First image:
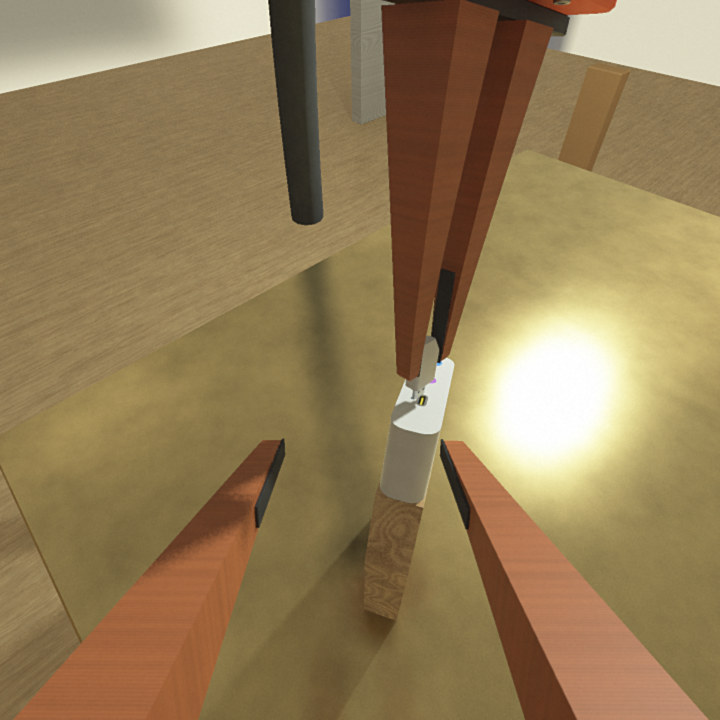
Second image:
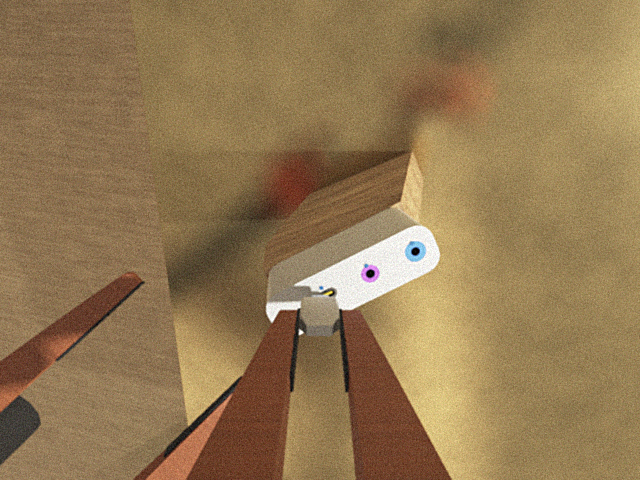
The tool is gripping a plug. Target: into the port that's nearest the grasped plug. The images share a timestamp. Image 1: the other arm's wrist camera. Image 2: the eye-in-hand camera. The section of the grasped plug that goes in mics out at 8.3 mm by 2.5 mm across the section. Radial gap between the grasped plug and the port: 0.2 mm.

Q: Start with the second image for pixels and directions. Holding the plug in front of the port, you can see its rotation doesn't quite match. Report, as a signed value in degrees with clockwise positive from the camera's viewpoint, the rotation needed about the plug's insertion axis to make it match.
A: -26 degrees
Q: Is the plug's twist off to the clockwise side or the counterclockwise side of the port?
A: clockwise
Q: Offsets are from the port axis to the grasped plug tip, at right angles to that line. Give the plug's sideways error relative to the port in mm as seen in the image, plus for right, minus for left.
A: -2.7 mm
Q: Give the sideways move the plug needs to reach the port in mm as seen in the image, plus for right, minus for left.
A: +2.7 mm
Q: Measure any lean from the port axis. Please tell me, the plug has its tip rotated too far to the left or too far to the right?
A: Too far to the right.
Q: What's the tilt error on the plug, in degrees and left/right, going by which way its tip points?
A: 5° right
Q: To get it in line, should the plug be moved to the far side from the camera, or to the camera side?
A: To the far side from the camera, 1.5 mm.
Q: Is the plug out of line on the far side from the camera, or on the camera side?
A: On the camera side, 1.5 mm.
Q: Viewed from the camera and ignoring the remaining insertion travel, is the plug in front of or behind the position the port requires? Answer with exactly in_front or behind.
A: in_front
